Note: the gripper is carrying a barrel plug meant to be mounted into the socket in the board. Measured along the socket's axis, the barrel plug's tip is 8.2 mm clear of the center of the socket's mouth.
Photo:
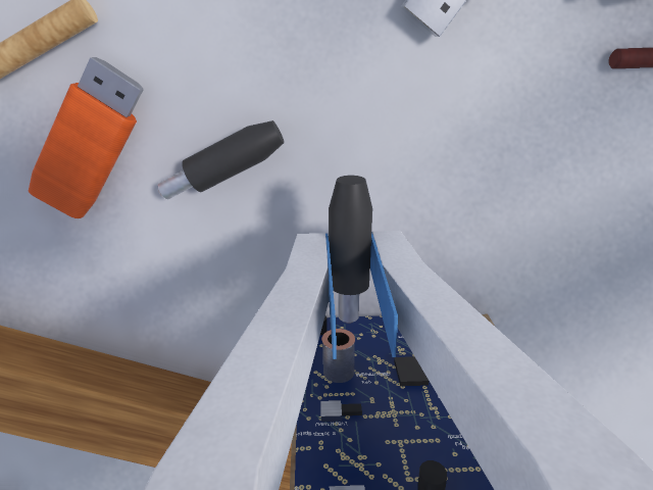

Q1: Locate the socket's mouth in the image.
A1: (338, 338)
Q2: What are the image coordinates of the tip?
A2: (348, 318)
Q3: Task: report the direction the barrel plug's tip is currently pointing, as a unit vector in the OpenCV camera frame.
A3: [0.02, 0.89, 0.46]
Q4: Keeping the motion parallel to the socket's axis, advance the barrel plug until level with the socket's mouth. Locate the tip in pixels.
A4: (348, 343)
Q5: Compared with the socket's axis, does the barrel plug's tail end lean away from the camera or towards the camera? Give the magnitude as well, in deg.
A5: 1.0° towards
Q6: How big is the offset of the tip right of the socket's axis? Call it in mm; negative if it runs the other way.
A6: 3
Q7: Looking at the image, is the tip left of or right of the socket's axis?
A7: right
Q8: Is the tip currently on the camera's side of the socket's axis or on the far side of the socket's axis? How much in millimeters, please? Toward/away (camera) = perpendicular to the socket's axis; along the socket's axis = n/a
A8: 2 mm to the camera's side
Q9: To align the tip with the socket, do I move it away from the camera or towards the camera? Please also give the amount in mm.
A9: 2 mm away
